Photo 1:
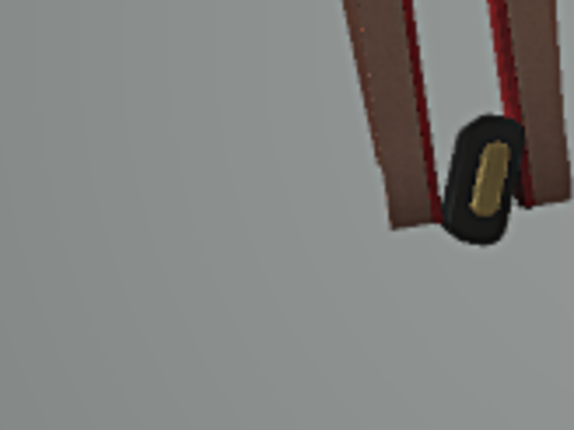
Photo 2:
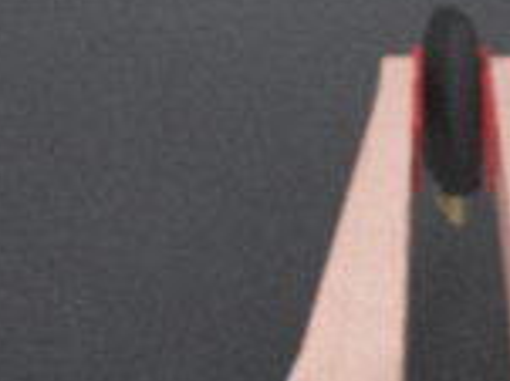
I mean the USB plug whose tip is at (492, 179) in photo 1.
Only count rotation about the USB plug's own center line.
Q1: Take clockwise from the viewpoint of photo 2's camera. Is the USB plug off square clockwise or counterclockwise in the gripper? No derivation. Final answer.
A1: Counterclockwise

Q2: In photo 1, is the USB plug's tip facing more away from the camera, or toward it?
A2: Toward

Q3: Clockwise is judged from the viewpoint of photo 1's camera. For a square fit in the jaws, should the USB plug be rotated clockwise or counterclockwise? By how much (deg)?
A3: 20° counterclockwise

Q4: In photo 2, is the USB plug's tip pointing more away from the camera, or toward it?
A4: Away

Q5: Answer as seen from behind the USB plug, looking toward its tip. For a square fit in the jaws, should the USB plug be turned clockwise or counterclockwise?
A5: Clockwise

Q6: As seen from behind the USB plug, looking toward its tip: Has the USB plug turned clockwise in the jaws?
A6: No
